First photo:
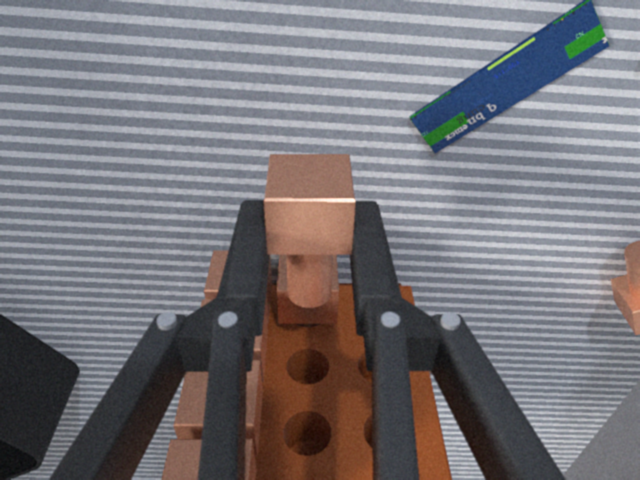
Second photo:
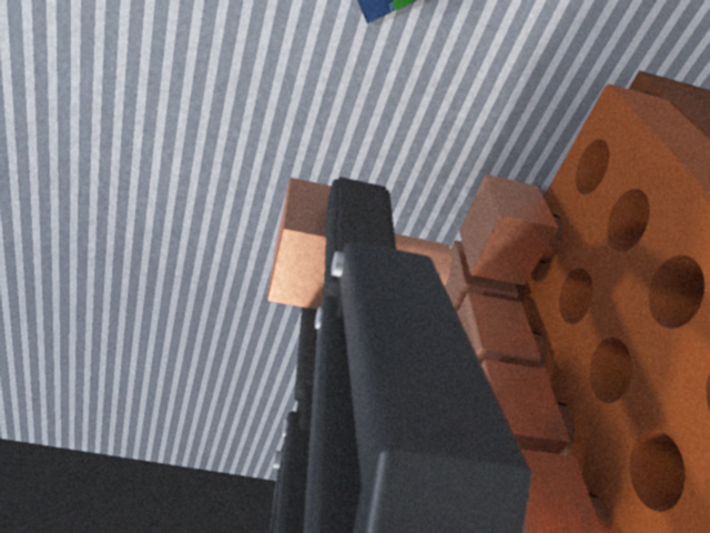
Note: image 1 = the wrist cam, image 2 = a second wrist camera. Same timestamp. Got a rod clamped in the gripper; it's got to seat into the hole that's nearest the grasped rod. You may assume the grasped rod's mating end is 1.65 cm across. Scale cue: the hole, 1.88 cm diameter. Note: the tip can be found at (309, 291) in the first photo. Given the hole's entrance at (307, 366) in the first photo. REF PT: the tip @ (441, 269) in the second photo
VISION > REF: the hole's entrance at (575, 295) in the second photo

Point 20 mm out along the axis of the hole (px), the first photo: (307, 336)
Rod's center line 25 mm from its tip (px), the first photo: (309, 240)
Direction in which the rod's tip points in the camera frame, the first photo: [-0.01, 0.77, 0.64]
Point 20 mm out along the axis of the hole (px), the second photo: (519, 285)
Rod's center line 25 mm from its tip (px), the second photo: (363, 254)
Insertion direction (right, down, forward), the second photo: [0.97, 0.18, 0.17]
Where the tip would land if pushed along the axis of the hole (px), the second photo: (577, 296)
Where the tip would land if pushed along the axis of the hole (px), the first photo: (309, 367)
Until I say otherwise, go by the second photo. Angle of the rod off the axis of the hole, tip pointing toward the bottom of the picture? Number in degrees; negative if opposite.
0
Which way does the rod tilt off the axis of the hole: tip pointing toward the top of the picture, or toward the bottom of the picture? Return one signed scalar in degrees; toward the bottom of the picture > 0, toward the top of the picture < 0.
0
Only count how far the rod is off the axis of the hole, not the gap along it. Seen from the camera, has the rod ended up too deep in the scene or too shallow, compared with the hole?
Too shallow
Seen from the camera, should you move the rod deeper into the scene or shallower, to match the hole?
Deeper
